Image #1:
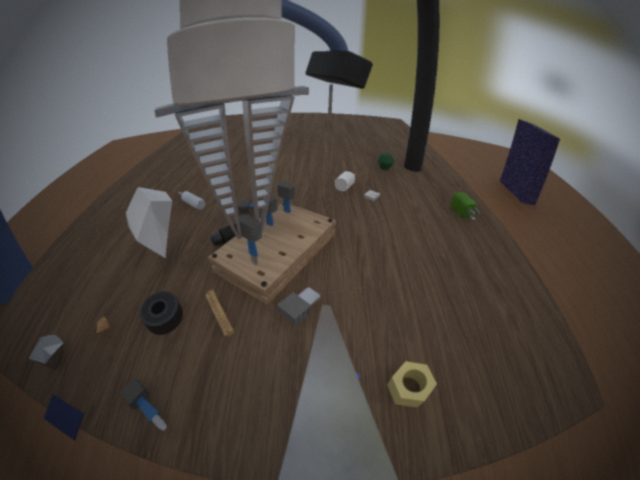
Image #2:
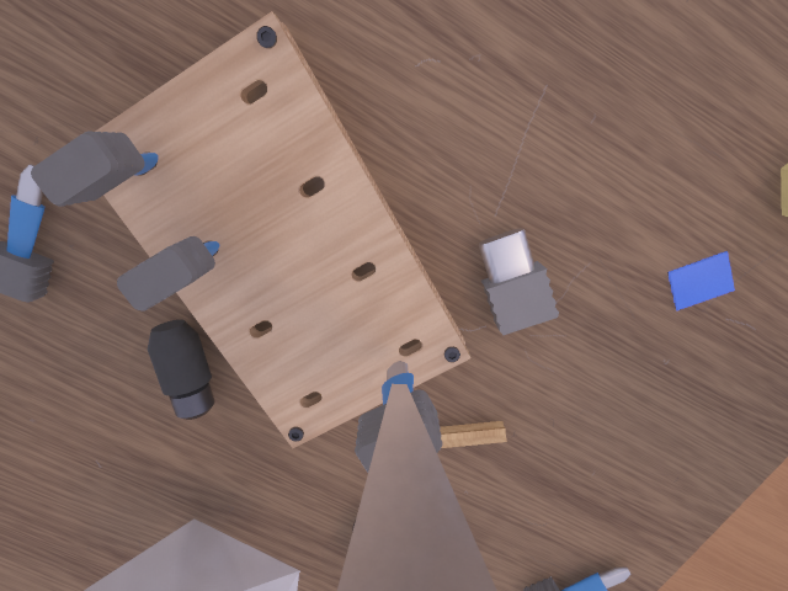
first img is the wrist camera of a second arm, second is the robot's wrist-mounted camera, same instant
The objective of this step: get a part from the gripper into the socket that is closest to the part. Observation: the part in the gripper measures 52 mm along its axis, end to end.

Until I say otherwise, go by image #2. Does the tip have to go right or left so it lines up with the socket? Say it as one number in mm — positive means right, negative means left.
5.2
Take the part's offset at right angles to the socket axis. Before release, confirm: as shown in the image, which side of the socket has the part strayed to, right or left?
Left
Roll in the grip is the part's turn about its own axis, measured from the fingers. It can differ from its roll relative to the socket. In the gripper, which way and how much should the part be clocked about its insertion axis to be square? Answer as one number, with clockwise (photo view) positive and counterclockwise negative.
30°
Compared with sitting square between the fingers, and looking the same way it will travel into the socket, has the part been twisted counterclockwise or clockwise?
counterclockwise
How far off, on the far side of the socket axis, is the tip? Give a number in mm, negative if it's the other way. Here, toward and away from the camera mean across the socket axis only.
2.4
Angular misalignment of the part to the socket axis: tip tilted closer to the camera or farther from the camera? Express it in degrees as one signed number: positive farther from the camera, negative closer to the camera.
0
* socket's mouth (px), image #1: (260, 272)
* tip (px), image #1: (255, 264)
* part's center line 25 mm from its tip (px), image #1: (251, 244)
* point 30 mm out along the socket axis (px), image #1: (256, 249)
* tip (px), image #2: (397, 364)
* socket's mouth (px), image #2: (410, 348)
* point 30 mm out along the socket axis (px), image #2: (413, 386)
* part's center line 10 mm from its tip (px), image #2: (397, 376)
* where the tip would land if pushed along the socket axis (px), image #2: (397, 354)
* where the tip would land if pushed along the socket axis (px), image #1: (256, 270)
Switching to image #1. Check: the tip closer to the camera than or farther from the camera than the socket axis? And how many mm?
4.4 mm farther
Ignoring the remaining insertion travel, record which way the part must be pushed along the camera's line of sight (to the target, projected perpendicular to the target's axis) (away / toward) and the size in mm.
Toward, 4.4 mm
